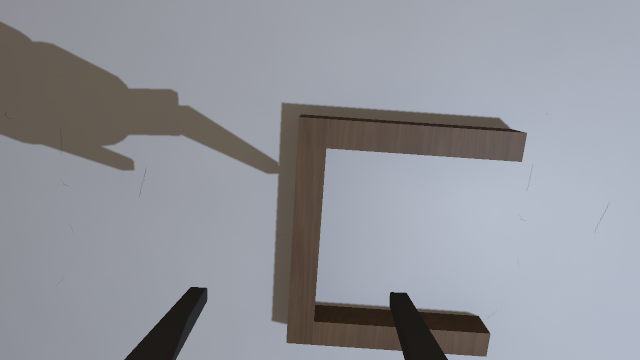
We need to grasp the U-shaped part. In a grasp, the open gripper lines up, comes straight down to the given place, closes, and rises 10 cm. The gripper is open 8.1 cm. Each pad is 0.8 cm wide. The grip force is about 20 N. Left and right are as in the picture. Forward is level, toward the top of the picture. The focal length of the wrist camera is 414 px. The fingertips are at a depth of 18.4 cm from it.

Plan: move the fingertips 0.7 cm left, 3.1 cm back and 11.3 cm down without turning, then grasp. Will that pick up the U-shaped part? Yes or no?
Yes

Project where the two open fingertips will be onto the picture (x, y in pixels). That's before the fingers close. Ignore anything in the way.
(244, 255) and (355, 258)
